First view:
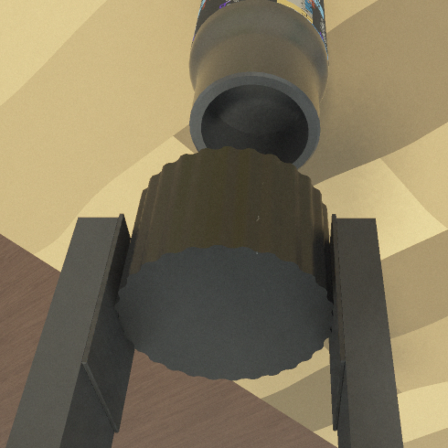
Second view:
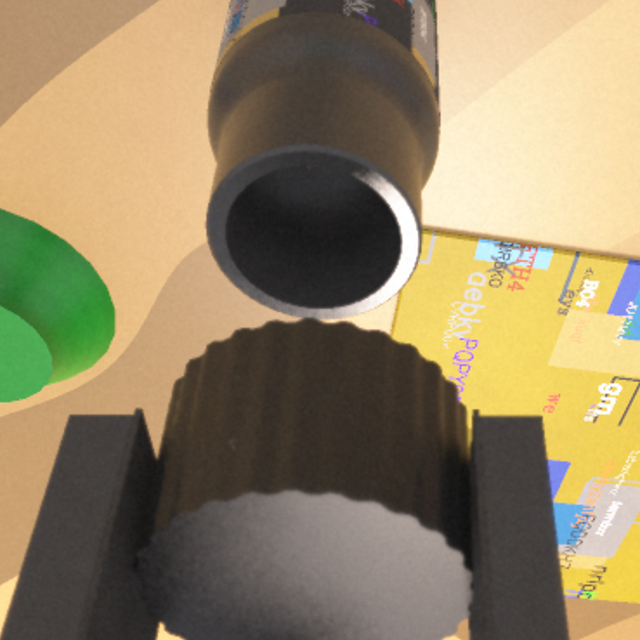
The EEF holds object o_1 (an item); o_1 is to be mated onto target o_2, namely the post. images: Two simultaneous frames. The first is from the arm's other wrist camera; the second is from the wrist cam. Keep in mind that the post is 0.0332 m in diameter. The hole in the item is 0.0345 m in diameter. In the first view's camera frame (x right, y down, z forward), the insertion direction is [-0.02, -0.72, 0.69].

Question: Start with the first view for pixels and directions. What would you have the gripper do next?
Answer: Shift the item 3.0 mm right and 2.0 mm to the far side. Then guide it straight on.
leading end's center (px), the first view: (234, 223)
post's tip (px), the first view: (255, 132)
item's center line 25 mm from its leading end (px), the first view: (227, 316)
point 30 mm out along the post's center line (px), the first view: (249, 211)
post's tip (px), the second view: (314, 242)
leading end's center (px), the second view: (320, 429)
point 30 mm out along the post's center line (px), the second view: (301, 382)
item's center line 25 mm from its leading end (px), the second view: (307, 587)
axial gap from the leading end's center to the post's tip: 36.4 mm
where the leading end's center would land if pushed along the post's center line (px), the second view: (333, 254)
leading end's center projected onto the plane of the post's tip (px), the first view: (243, 124)
